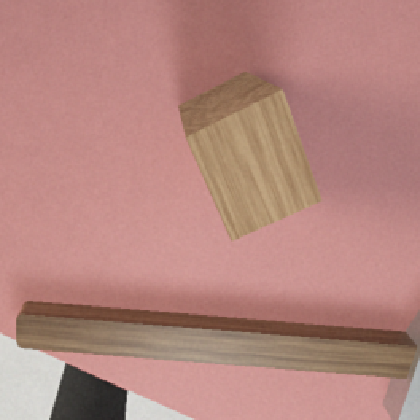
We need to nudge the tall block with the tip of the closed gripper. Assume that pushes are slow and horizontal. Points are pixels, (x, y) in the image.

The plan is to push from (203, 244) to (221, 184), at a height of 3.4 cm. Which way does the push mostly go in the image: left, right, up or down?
up

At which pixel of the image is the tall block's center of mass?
(239, 146)

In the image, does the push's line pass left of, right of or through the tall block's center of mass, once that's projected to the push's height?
Through it

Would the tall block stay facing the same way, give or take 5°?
Yes.
